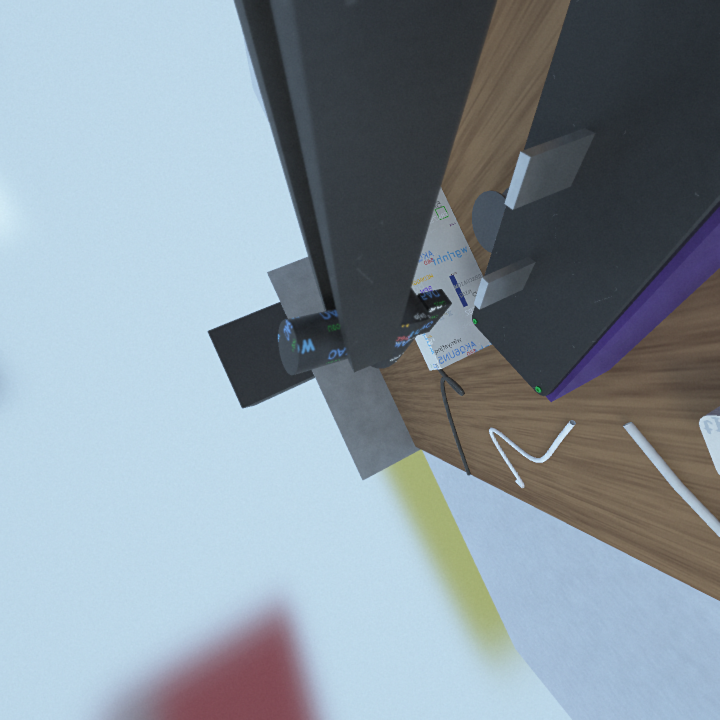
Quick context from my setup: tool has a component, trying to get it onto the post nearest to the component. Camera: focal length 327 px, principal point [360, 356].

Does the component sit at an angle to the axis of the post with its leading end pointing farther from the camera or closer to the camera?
farther
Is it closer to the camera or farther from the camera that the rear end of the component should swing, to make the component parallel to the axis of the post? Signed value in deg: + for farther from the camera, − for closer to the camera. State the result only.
+18
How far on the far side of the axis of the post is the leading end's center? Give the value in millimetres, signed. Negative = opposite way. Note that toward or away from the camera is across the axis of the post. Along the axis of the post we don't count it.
+5
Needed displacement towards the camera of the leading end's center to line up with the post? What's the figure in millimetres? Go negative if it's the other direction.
+5
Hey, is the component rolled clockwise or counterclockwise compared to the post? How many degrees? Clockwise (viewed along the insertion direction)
clockwise, 11°
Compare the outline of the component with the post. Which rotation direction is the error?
Clockwise
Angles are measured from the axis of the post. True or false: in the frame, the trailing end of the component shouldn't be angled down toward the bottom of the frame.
False
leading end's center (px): [435, 311]
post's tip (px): [480, 294]
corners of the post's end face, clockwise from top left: [481, 277], [488, 283], [479, 309], [473, 303]
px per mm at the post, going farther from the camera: 1.2
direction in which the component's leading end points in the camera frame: [0.84, -0.25, 0.48]
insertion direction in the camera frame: [0.89, -0.41, 0.19]
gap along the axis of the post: 23 mm
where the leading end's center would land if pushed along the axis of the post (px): [474, 293]
